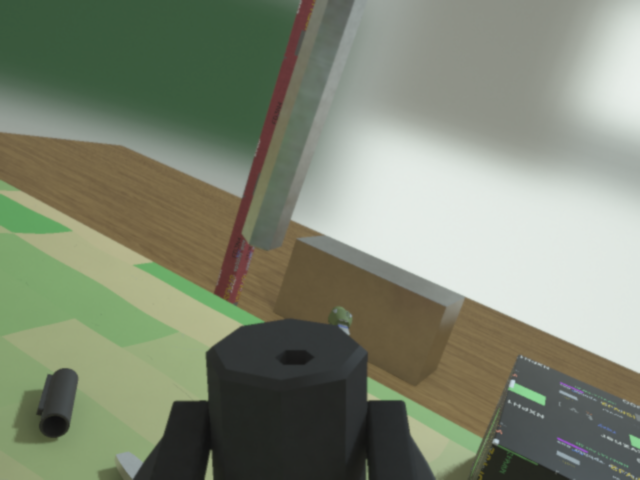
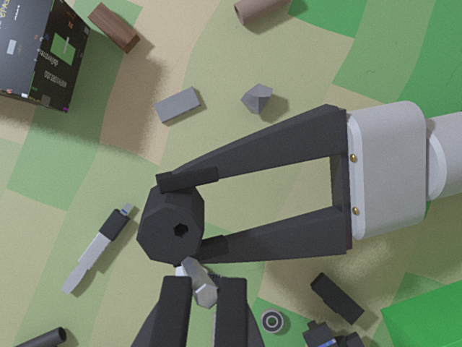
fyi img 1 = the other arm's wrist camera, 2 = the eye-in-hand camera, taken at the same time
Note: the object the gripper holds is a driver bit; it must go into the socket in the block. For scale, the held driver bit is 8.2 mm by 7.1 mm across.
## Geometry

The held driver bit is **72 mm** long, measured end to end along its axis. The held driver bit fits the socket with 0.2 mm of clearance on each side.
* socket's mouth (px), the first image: (294, 357)
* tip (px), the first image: (260, 241)
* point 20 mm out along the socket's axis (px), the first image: (292, 268)
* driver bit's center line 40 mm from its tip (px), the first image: (327, 42)
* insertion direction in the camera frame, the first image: [0.01, 0.97, 0.25]
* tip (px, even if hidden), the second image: (189, 264)
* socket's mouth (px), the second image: (181, 230)
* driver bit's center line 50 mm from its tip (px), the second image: (200, 284)
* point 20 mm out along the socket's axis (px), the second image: (179, 248)
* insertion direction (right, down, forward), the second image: [-0.05, -0.30, 0.95]
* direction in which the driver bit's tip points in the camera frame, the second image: [-0.16, 0.06, 0.99]
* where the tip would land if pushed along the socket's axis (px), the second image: (190, 239)
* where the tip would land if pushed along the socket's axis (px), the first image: (265, 366)

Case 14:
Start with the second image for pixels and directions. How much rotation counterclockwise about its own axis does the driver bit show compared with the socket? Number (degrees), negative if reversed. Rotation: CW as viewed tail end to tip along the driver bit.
-1

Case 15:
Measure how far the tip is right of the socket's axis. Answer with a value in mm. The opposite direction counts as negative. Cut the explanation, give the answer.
6

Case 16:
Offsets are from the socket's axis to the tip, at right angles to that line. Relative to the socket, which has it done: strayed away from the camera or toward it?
away

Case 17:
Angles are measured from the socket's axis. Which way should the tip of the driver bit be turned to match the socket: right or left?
Right

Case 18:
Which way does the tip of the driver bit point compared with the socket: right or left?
Left

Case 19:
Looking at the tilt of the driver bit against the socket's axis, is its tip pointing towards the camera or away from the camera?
away

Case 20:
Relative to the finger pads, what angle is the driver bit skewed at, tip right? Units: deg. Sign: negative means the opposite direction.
-10

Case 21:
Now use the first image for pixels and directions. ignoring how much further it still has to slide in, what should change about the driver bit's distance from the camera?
make it farther

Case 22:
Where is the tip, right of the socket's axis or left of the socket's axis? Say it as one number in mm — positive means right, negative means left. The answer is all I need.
-6

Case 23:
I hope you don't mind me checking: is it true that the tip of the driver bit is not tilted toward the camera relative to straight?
Yes
